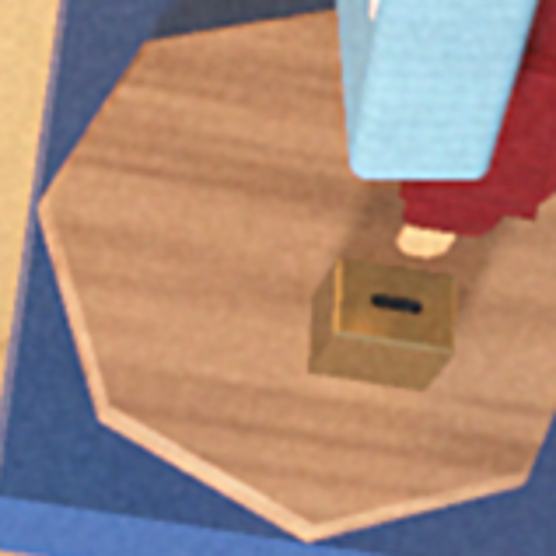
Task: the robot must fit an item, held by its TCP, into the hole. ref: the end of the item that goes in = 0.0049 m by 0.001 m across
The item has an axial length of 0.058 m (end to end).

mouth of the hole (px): (396, 303)
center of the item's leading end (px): (416, 252)
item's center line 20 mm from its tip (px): (466, 172)
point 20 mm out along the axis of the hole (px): (458, 217)
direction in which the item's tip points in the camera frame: [-0.09, 0.46, 0.88]
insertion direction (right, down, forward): [-0.17, 0.52, 0.83]
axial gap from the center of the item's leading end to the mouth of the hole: 8 mm
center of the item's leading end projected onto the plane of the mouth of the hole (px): (392, 287)

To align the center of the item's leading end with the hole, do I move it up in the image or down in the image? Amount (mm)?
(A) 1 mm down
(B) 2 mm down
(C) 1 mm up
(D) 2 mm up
B

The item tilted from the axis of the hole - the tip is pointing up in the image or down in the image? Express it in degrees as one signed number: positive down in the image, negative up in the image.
-4.4

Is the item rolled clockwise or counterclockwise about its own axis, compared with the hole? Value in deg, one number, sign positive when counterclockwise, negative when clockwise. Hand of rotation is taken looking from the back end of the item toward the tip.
-1.7
